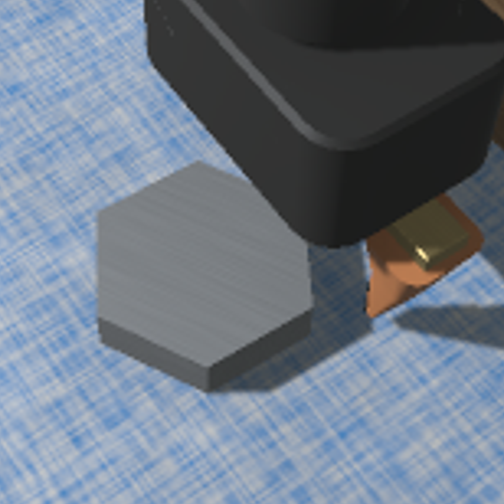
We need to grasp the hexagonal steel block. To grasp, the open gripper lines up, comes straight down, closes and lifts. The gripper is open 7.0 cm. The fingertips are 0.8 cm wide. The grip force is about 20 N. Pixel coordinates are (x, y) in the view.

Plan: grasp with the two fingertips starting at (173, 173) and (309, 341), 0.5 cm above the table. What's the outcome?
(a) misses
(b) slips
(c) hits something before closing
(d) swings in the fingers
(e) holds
e
